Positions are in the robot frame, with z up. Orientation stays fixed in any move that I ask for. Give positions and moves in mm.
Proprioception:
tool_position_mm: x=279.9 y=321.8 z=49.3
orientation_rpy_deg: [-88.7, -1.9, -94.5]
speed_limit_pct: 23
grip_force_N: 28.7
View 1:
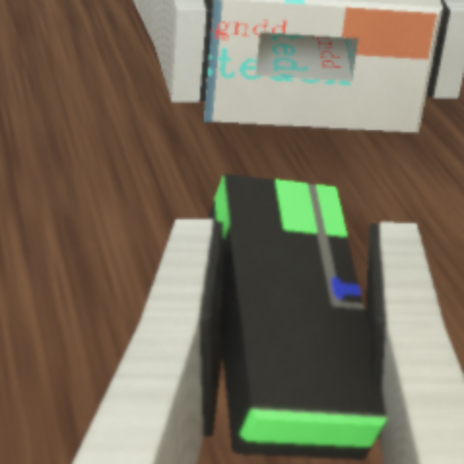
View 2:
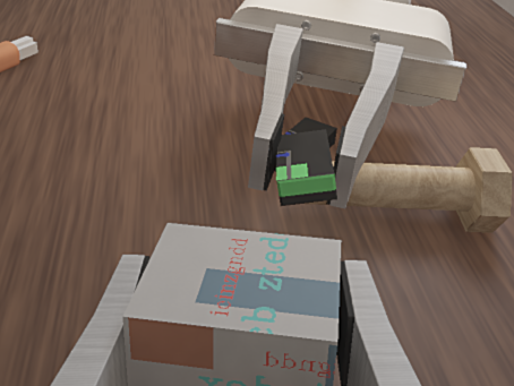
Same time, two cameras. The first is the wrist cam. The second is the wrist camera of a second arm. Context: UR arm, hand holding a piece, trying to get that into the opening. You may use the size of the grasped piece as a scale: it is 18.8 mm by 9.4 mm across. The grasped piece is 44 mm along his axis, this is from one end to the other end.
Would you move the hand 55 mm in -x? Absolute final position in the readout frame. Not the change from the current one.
x=224.9 y=321.8 z=49.3
